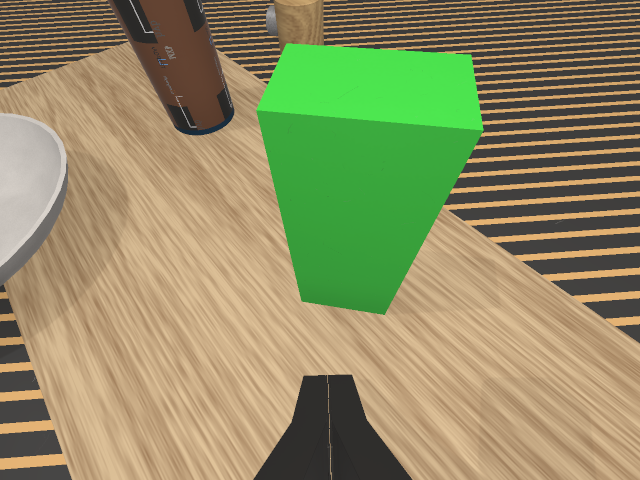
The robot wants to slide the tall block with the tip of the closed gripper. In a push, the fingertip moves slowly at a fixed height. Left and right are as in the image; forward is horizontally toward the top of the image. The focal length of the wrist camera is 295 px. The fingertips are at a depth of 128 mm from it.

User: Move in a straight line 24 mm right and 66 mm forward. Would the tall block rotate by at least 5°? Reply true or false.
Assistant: true

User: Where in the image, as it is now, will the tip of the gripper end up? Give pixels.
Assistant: (369, 263)

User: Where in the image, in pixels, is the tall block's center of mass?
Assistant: (352, 226)
